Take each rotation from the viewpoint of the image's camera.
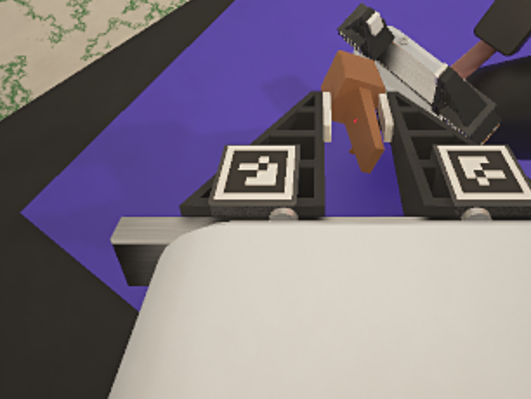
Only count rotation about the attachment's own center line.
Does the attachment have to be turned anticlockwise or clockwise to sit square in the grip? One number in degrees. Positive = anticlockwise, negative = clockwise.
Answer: 22
